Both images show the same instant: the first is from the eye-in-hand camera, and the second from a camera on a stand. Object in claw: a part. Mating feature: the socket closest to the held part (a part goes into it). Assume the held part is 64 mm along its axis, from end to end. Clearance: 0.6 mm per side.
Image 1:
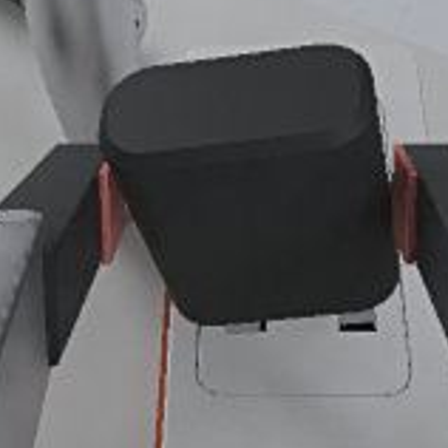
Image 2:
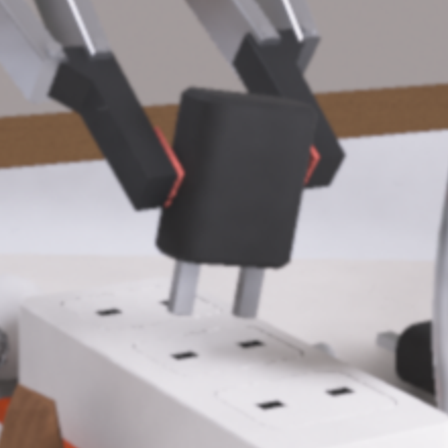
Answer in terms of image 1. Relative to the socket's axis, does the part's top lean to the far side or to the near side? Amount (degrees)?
near side, 1 deg
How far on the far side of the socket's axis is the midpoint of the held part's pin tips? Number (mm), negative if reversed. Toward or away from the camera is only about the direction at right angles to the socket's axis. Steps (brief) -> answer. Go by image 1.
Image 1: tip at [300, 320], socket at [302, 320]
Image 2: tip at [211, 315], socket at [218, 349]
Let g be the gap along the axis, d the offset away from image 1's camera, and s the offset to the right in image 1
s ≈ -0.3 mm
In image 1 it looks 0.0 mm out along the axis: 0.51 g + 0.86 d = 0.0
In image 2 it looks 9.7 mm out along the axis: 0.95 g - 0.28 d - 0.14 s = 9.7
Solving: g = 8.7 mm, d = -5.1 mm
Answer: -5.1
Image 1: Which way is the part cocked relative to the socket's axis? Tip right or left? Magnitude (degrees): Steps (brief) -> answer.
Tip at [300, 320]
50 mm back along its center line: [250, 157]
If it were straight, that would be at [310, 151]
The difference has a component of 59.7 px left
At about 6.5 px/mm, that's 59.7 / 6.5 = 9.2 mm
Its top leans asin(9.2 / 50) = 11° that way, so its tip points right
Answer: right, 11 deg
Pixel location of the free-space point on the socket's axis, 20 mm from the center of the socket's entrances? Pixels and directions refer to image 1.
[305, 264]
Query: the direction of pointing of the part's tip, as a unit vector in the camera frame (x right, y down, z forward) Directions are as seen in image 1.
[0.18, 0.62, 0.76]
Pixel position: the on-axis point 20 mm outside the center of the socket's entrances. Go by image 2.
[219, 282]
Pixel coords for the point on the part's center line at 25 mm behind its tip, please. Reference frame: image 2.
[227, 230]
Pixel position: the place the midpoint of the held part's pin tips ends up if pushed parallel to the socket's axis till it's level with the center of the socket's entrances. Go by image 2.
[211, 344]
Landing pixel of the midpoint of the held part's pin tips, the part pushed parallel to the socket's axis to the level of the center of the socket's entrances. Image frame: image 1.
[298, 343]
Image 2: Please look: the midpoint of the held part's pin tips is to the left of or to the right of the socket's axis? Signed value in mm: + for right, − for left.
-2.0
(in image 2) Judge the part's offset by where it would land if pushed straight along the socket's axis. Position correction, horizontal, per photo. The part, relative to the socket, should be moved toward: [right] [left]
Right
